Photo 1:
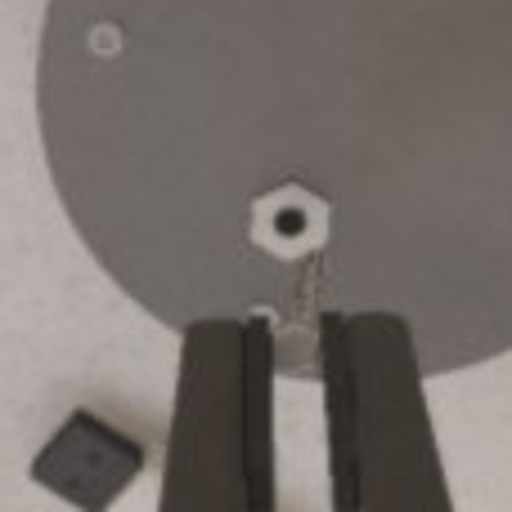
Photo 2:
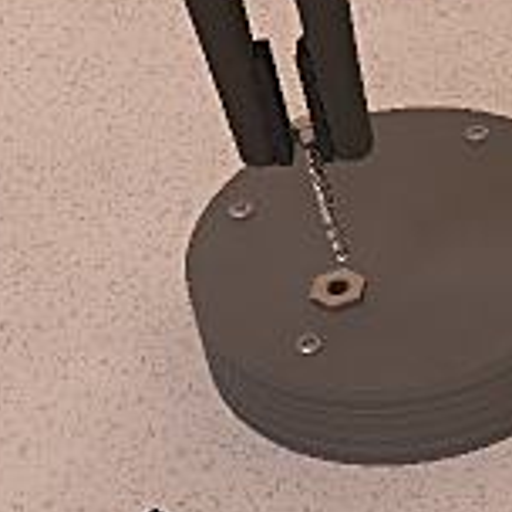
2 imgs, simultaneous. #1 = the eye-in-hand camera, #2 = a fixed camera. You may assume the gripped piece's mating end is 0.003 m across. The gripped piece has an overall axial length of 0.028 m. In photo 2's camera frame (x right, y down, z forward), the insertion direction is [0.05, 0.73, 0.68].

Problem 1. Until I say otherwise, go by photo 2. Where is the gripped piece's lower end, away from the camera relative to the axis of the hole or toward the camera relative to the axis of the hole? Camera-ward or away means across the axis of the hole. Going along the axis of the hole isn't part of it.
toward
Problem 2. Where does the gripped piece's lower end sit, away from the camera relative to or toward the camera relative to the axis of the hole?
toward
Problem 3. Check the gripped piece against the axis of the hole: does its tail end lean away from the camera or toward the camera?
away
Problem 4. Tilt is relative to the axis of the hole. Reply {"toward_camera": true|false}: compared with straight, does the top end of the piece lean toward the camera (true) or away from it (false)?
{"toward_camera": false}
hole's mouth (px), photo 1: [290, 222]
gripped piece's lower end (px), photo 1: [313, 260]
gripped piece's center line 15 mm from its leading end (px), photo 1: [304, 304]
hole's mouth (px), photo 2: [337, 287]
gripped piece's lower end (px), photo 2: [343, 256]
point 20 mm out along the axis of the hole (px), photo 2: [319, 202]
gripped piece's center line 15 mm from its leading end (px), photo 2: [321, 184]
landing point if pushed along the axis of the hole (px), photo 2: [350, 290]
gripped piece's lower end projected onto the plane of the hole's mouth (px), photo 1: [310, 230]
